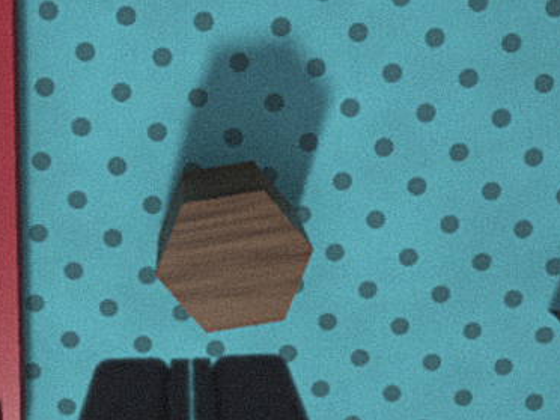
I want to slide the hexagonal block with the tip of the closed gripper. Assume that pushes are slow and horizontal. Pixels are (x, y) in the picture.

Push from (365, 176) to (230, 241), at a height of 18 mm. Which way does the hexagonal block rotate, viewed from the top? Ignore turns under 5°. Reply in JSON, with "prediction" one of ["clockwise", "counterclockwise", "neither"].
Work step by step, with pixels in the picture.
In the picture, it goes mostly left.
The center of mass is at (230, 242).
The push's line passes through the center of mass.
Pushing left, through the center of mass, slides it with almost no turn.
Answer: {"prediction": "neither"}
